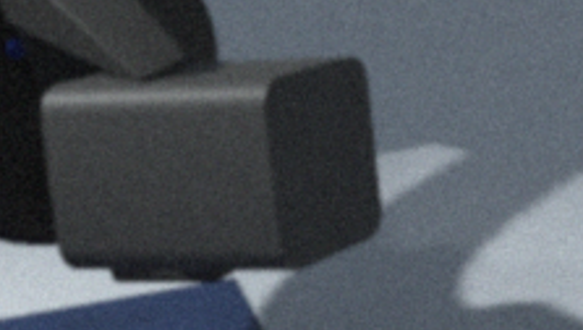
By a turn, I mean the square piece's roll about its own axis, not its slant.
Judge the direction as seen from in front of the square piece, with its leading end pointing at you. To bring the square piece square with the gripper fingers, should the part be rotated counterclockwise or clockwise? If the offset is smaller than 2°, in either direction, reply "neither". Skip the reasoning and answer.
counterclockwise

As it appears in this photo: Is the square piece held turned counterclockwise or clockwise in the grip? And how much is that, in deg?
clockwise, 22°

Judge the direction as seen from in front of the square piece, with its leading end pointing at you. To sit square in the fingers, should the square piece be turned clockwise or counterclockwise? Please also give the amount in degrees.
counterclockwise, 22°
